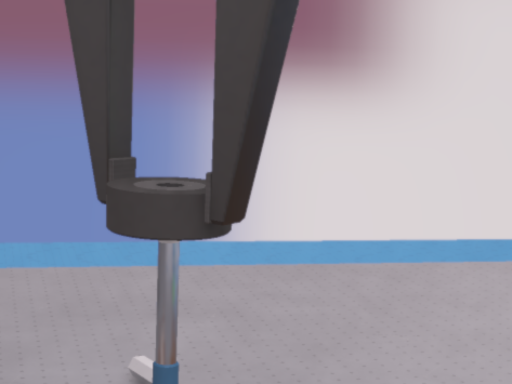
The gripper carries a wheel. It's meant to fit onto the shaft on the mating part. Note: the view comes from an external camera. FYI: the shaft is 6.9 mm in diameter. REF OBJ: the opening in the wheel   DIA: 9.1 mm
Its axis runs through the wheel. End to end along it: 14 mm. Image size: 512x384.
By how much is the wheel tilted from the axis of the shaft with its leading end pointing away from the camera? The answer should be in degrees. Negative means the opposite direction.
-0.2
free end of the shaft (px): (168, 241)
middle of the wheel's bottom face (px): (169, 229)
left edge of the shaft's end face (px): (158, 240)
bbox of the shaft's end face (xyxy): [158, 239, 179, 243]
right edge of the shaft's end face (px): (179, 241)
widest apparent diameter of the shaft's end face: 22 px
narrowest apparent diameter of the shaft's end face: 4 px
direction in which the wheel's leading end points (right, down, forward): [-0.03, 0.98, 0.18]
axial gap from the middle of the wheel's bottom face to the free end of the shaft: 0.0038 m
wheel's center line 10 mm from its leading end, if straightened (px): (169, 198)
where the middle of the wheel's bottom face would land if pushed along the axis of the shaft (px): (168, 241)
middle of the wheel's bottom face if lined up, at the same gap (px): (169, 229)
